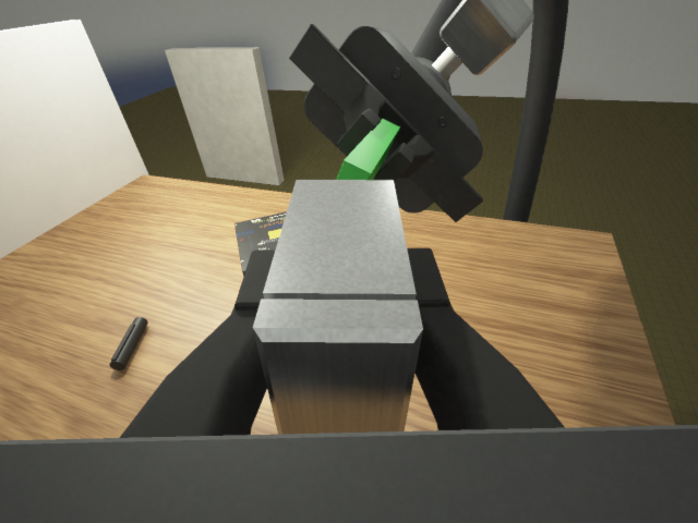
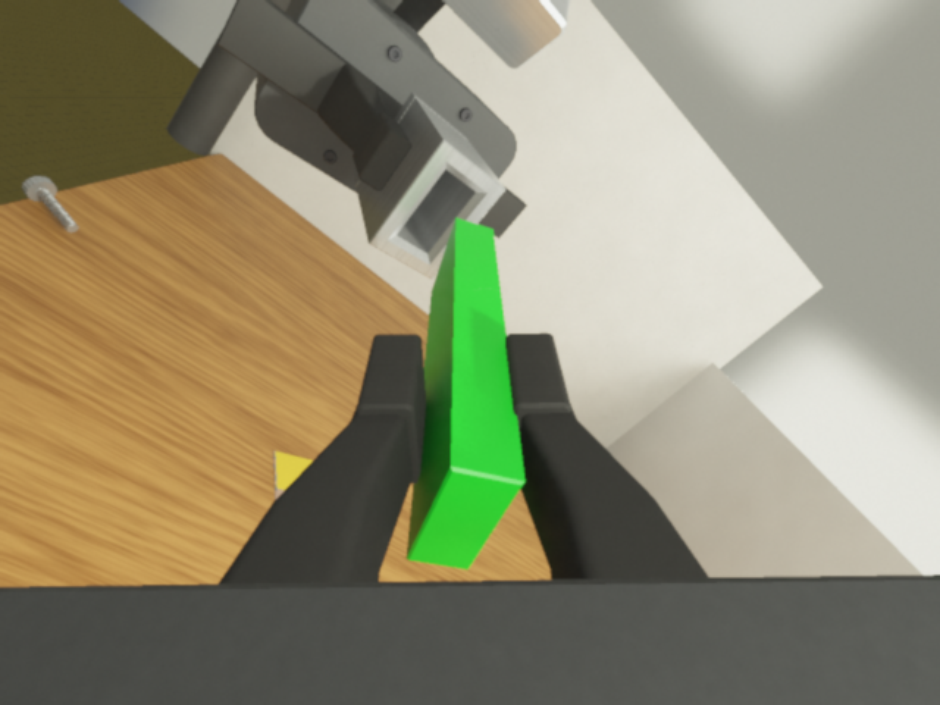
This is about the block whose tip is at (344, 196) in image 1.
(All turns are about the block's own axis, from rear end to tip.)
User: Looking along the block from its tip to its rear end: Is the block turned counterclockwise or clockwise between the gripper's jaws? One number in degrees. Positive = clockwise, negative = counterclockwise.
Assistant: -19
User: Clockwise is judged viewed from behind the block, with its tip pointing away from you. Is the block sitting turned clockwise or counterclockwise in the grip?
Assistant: clockwise
